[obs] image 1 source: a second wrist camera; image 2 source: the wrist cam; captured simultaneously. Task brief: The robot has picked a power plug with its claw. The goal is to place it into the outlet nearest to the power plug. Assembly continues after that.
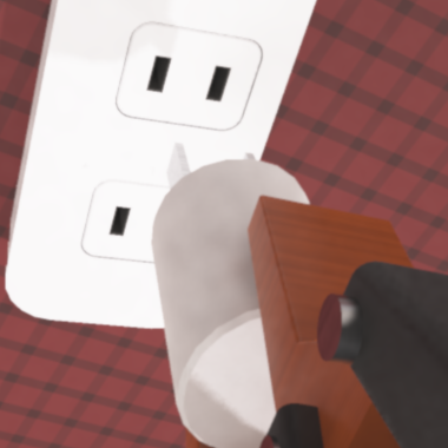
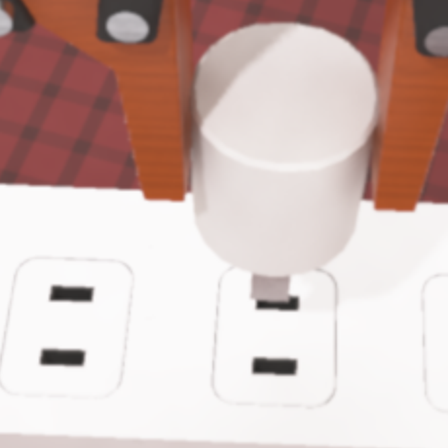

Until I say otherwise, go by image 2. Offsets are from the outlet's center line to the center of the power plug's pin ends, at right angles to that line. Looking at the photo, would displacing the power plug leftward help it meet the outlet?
No
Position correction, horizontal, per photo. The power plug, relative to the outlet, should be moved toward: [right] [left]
Right
